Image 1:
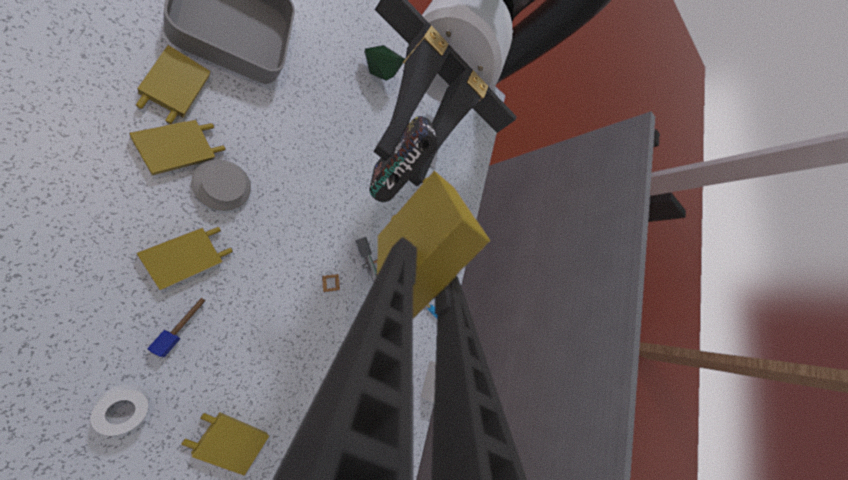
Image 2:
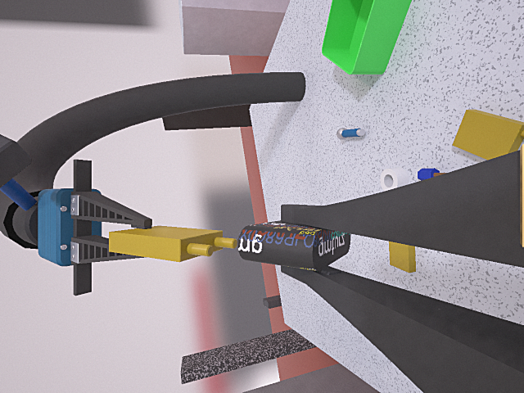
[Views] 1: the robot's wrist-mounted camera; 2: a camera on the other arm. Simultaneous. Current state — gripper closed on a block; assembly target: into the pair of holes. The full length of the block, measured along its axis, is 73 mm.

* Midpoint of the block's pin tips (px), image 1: (412, 201)
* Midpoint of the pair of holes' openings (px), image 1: (408, 162)
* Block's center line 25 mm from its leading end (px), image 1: (417, 220)
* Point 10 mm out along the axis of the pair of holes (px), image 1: (409, 168)
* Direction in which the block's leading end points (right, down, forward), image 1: [-0.13, -0.42, 0.90]
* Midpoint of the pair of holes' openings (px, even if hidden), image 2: (259, 239)
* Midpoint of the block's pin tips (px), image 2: (223, 247)
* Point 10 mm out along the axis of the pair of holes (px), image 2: (243, 237)
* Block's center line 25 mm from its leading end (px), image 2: (189, 243)
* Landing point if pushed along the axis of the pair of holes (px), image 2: (267, 252)
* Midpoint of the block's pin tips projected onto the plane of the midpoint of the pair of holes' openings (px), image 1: (411, 180)
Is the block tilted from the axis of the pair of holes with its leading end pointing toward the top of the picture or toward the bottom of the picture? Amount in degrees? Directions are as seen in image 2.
Up, 1 degree
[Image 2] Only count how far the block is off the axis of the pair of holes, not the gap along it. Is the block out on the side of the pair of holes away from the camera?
Yes
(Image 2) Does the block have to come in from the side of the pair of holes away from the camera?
Yes
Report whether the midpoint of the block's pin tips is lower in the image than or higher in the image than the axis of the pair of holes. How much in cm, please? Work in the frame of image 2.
Lower, 0.63 cm
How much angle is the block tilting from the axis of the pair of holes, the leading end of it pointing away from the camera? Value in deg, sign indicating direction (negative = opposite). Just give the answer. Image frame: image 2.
+7
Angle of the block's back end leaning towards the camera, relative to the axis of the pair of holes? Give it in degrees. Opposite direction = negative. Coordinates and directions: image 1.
+5
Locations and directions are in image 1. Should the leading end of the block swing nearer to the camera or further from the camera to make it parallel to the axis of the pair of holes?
Nearer
